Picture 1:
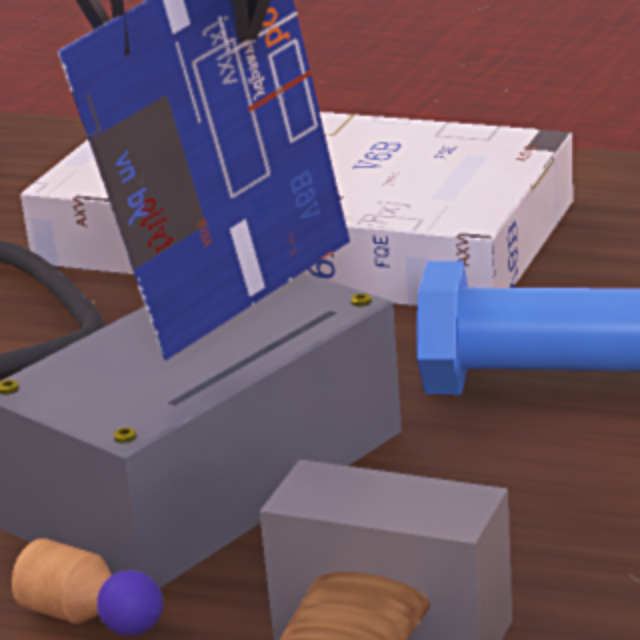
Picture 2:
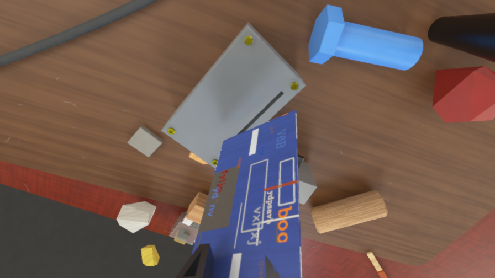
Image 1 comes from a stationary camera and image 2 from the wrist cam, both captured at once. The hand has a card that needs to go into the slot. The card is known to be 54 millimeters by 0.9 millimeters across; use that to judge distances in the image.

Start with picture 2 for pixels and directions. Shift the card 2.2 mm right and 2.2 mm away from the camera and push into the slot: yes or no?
No. That move goes the wrong way. Swing the card's rear end 8° right and 15° toward the camera, pivoting on its tip. Roll it 13° counterclockwise, as seen from its rear end. Shift the card 2.2 mm left and 2.2 mm away from the camera. Then slide it straight in.
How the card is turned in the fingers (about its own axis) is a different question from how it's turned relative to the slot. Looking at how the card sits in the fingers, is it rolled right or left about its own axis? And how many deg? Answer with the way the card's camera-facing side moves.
28° left
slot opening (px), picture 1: (255,356)
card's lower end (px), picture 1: (259,300)
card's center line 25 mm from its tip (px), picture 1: (235,218)
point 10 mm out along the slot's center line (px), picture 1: (251,318)
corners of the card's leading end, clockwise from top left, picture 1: (168,356), (344,243), (346,245), (170,358)
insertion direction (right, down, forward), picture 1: [0.06, 0.85, 0.52]
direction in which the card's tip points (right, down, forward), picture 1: [0.16, 0.67, 0.73]
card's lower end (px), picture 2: (256,126)
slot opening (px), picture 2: (253,121)
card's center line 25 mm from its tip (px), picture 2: (252,156)
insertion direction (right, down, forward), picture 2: [0.01, -0.49, 0.87]
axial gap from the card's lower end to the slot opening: 13.4 mm
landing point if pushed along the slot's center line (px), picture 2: (256,118)
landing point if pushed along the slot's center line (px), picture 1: (264,351)
